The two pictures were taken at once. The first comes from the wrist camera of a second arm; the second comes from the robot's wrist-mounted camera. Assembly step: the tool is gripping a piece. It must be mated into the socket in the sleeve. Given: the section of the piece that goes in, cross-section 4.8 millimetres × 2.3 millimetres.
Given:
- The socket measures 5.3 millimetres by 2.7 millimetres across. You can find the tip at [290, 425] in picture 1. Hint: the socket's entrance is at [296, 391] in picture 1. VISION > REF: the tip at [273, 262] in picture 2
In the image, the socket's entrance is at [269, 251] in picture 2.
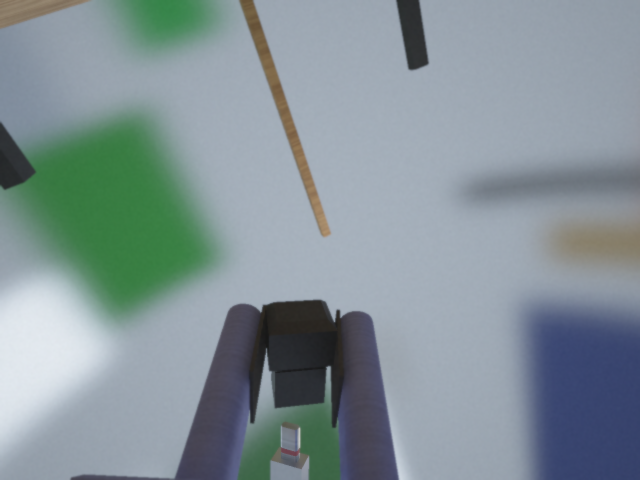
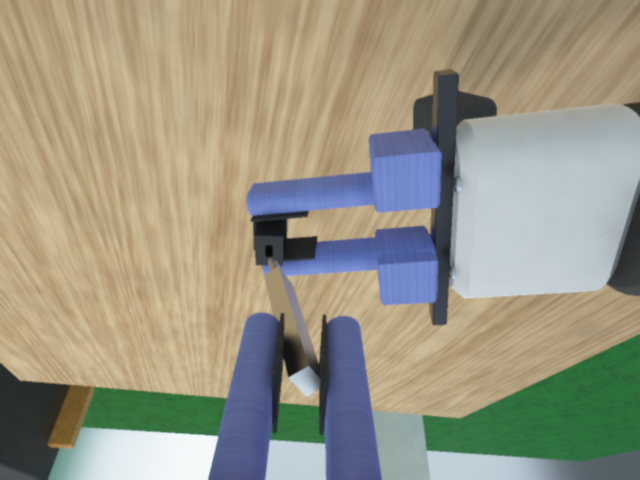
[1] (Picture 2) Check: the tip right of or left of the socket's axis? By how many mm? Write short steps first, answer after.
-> Tip at [273, 262], socket at [269, 251]
Gap along the axis ≈ 9.5 mm
Pushed straight in, it lands at [274, 247]
Its miss has a component of 4.9 px right
Scale that way ≈ 2.89 px/mm
Offset = 4.9 / 2.89 = 1.7 mm
Answer: 1.7 mm right
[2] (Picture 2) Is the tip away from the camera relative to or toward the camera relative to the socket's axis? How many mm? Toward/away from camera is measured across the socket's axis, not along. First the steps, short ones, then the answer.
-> Picture 2: tip at [273, 262], socket at [269, 251]
Picture 1: tip at [290, 425], socket at [296, 391]
Let g be the gap along the axis, d the offset away from picture 2's camera, and s the offset to the right in picture 2
s ≈ 1.7 mm
In picture 2 it looks 3.6 mm out along the axis: 0.54 g + 0.84 d - 0.01 s = 3.6
In picture 1 it looks 8.4 mm out along the axis: 0.74 g - 0.15 d + 0.66 s = 8.4
Solving: g = 9.5 mm, d = -1.8 mm
Answer: 1.8 mm toward
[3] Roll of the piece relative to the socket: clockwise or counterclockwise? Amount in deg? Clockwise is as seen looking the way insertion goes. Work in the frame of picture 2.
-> 31° counterclockwise
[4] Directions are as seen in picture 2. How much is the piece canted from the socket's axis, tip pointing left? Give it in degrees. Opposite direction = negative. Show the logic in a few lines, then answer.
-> Tip at [273, 262]
30 mm back along its center line: [291, 324]
If it were straight, that would be at [270, 326]
The difference has a component of 20.5 px right
At about 3.81 px/mm, that's 20.5 / 3.81 = 5.4 mm
Its tail end leans asin(5.4 / 30) = 10° that way, so its tip points left
Answer: 10
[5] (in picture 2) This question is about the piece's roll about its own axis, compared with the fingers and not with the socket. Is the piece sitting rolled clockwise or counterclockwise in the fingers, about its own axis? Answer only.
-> counterclockwise
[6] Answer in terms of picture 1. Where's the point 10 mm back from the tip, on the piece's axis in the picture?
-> [290, 459]
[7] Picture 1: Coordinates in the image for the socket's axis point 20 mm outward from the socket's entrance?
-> [294, 448]
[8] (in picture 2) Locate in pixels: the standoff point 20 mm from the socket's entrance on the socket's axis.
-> [266, 286]
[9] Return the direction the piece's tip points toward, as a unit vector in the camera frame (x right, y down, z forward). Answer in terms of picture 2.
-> [-0.26, -0.52, 0.82]
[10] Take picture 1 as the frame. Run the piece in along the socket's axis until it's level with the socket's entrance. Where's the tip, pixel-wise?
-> [291, 397]
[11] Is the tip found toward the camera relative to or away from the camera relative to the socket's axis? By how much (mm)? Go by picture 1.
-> 2.0 mm toward
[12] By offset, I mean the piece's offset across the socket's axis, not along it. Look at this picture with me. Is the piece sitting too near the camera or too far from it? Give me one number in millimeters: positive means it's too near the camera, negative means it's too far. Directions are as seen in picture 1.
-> +2.0 mm
